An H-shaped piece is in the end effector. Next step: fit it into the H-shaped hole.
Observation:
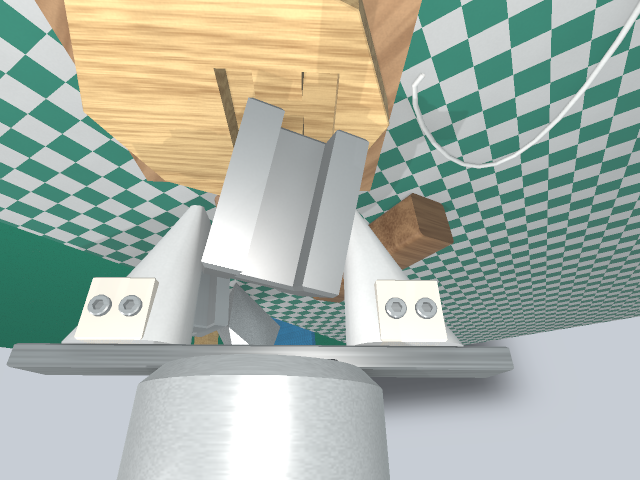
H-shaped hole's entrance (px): [280, 119]
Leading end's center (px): [296, 142]
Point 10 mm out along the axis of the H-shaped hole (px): [277, 139]
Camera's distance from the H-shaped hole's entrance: 14.0 cm
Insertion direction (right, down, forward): [0.05, -0.88, 0.48]
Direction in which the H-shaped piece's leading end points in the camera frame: [0.21, -0.95, 0.21]
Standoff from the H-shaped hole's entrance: 10 mm
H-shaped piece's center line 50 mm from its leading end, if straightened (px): [284, 270]
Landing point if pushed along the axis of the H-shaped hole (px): [297, 122]
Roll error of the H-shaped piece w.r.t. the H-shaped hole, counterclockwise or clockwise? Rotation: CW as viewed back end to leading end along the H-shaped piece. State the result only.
Clockwise
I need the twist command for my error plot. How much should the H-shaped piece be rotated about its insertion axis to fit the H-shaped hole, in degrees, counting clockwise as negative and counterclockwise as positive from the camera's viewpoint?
18.5°
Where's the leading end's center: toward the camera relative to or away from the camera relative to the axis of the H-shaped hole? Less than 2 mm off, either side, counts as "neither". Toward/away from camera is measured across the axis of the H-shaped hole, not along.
neither
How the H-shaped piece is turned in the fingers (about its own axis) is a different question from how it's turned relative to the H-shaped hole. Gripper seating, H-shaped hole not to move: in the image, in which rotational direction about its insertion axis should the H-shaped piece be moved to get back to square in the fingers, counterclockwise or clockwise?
Counterclockwise
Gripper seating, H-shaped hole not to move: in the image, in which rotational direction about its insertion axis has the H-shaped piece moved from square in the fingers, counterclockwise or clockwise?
Clockwise
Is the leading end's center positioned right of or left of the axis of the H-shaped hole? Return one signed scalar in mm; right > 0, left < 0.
+7
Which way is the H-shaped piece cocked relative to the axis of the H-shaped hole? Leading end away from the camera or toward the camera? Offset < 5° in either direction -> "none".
Toward
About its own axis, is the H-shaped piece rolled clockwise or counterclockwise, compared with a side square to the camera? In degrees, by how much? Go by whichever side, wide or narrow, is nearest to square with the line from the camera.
Clockwise, 8.5°
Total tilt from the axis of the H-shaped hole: 18.9°
